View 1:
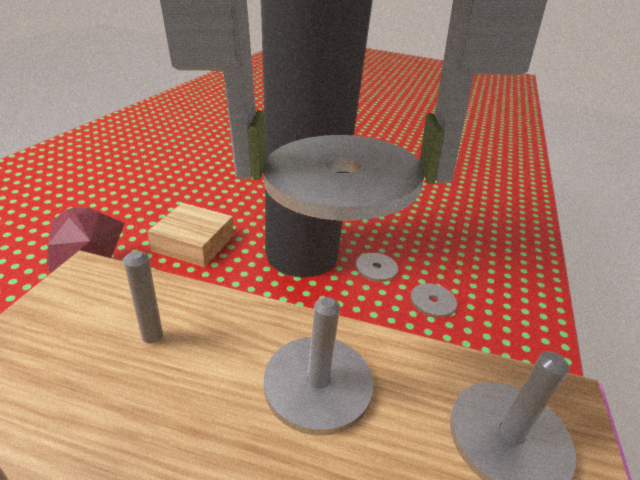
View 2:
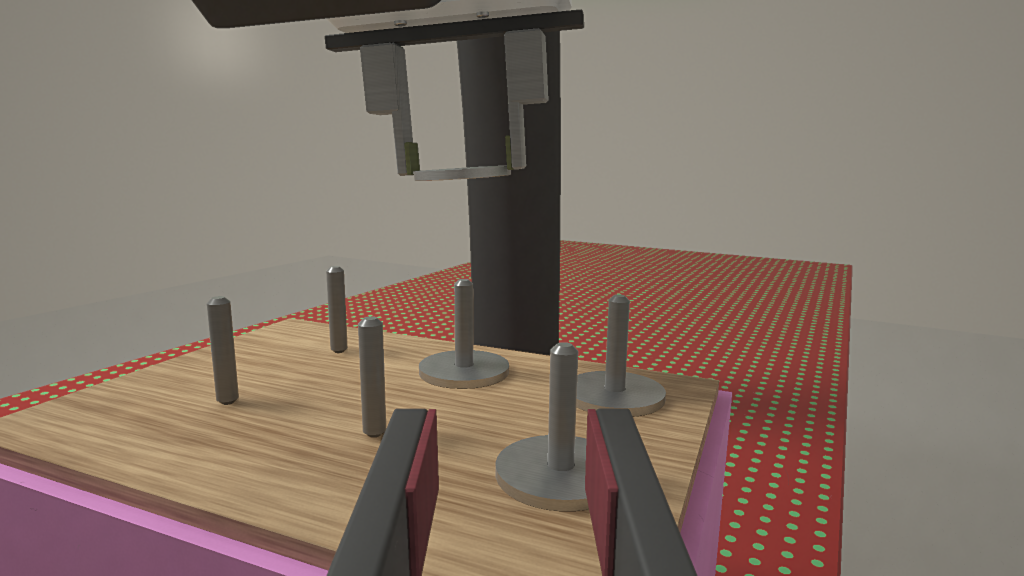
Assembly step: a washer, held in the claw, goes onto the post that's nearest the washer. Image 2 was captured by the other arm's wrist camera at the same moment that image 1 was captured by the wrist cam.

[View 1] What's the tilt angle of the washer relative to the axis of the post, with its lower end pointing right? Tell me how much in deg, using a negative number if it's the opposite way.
4
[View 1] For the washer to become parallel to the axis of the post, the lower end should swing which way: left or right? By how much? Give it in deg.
Left, 4 degrees
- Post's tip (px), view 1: [327, 302]
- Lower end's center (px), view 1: [342, 178]
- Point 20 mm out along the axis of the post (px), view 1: [333, 254]
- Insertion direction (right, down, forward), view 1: [-0.08, 0.81, 0.58]
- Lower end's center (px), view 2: [462, 177]
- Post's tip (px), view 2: [463, 279]
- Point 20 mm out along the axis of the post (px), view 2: [463, 236]
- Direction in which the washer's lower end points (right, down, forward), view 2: [0.06, 0.98, 0.21]
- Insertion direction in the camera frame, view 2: [-0.01, 0.98, 0.22]
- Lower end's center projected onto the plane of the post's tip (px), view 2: [463, 279]
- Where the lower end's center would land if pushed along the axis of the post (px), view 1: [327, 302]
